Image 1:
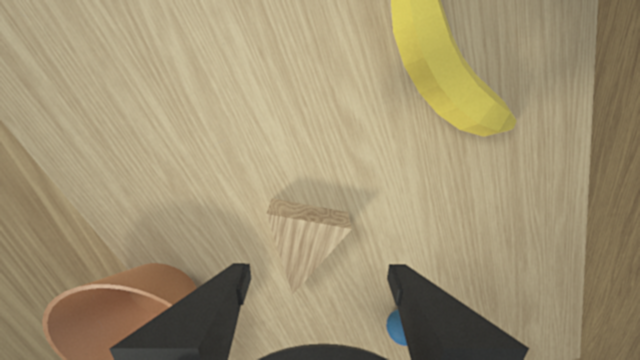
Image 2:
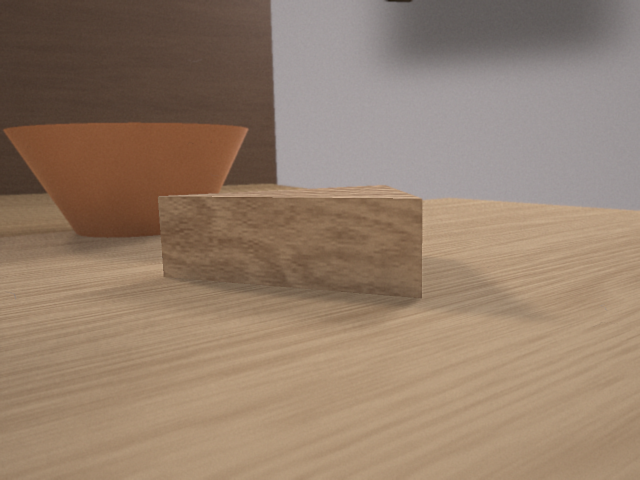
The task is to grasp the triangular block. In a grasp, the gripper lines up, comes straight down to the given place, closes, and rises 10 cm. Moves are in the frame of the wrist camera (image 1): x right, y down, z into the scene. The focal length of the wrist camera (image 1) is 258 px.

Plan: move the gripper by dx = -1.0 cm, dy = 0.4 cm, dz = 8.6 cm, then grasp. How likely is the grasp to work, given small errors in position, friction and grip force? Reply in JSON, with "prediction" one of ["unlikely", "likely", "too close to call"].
{"prediction": "likely"}

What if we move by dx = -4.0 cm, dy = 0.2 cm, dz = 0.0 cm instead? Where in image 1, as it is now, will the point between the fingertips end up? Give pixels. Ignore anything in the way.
(241, 274)

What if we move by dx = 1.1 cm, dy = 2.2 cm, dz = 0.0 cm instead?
(340, 313)
